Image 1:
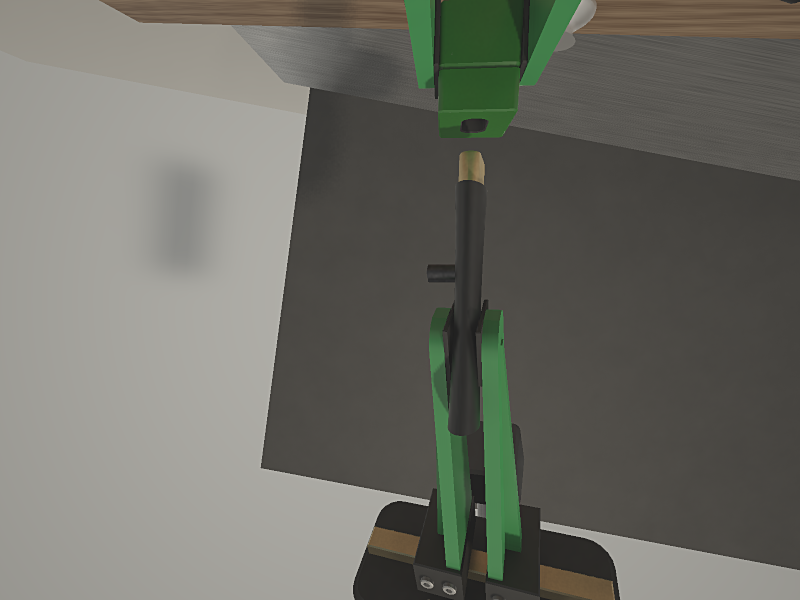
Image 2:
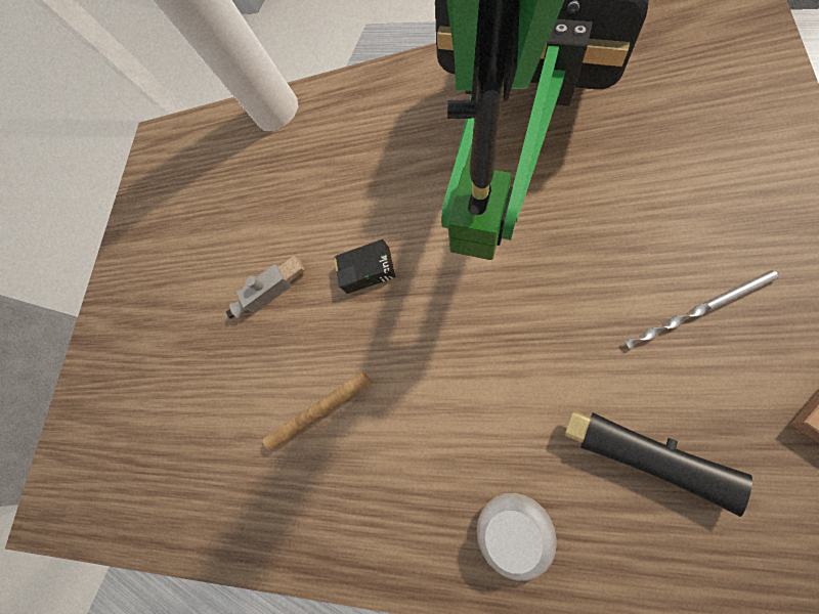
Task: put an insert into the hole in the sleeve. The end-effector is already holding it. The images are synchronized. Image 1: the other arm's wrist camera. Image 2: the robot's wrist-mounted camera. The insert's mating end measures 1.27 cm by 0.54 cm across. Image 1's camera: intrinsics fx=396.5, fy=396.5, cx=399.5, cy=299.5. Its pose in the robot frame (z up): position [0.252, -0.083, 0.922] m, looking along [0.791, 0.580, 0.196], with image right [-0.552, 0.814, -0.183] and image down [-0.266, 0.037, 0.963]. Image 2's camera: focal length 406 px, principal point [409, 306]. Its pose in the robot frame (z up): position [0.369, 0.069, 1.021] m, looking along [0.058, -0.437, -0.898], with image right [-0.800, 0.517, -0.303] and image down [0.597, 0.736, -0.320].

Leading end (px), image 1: [472, 159]
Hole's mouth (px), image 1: [473, 126]
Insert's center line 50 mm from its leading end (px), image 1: [466, 351]
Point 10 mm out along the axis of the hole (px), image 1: [472, 166]
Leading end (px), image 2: [480, 185]
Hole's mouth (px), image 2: [479, 198]
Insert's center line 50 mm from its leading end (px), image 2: [494, 31]
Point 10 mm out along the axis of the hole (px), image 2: [480, 181]
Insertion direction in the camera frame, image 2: [0.13, 0.30, 0.94]
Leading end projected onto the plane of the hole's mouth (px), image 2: [479, 198]
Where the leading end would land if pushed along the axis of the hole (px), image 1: [473, 126]

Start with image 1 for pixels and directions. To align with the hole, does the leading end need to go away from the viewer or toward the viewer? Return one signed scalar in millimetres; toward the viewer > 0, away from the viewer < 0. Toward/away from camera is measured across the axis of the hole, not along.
+0.2

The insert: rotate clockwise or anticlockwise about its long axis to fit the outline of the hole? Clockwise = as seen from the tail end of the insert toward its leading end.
Clockwise

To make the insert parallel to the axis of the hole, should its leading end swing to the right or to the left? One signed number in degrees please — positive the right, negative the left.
0

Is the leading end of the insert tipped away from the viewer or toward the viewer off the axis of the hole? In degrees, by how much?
Away, 9°

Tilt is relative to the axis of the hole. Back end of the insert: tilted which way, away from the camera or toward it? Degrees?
Toward the camera, 9°
